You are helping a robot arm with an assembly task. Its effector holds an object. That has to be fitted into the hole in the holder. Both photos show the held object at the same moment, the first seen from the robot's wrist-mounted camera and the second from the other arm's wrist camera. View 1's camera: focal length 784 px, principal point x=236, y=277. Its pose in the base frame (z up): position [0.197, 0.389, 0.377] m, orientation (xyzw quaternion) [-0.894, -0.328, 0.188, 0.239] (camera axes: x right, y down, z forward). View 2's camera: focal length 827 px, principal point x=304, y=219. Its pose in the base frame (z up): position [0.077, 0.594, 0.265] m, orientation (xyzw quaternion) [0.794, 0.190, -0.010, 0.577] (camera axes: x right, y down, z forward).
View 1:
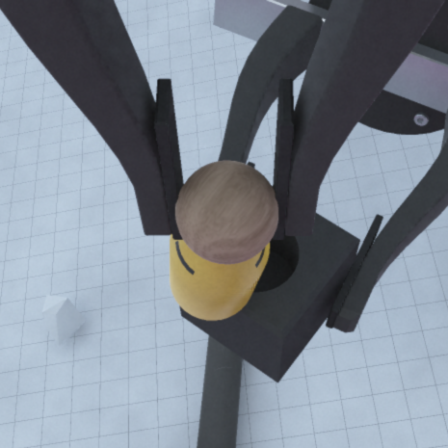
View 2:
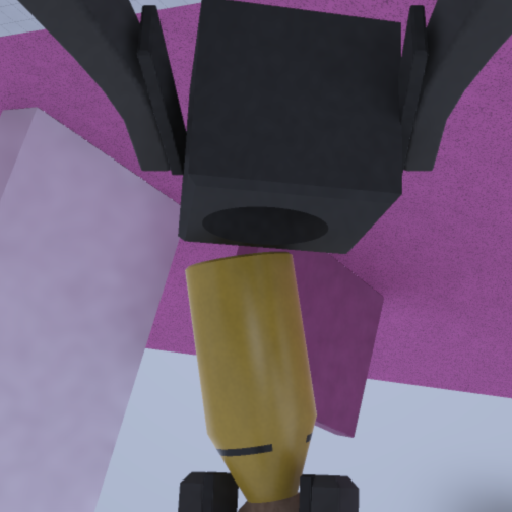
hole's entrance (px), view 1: x=254, y=252
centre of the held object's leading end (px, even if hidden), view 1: x=211, y=279
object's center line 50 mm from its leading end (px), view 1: x=226, y=215
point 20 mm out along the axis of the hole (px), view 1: x=255, y=210
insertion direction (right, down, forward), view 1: [0.01, 0.45, 0.89]
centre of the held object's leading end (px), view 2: x=238, y=260
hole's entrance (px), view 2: x=265, y=227
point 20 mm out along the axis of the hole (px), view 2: x=260, y=339
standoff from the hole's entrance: 3 mm
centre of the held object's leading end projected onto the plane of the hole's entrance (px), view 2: x=239, y=245
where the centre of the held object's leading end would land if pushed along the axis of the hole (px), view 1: x=212, y=284
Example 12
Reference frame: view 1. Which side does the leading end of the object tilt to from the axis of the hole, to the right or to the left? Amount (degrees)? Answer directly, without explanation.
left, 5°
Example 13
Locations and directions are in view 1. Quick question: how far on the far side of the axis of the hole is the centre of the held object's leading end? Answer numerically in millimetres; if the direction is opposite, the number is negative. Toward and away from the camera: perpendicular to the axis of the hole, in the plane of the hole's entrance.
-9
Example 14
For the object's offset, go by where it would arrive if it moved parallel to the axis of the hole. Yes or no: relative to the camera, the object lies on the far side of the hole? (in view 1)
No
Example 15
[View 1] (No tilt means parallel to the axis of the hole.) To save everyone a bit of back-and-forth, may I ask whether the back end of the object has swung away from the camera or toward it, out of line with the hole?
Toward
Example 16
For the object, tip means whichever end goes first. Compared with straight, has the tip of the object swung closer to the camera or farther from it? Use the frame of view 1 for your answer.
farther
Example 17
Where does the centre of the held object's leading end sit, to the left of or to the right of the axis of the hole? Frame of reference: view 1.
left
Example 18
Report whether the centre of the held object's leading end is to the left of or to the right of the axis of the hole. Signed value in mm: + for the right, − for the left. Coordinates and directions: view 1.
-11
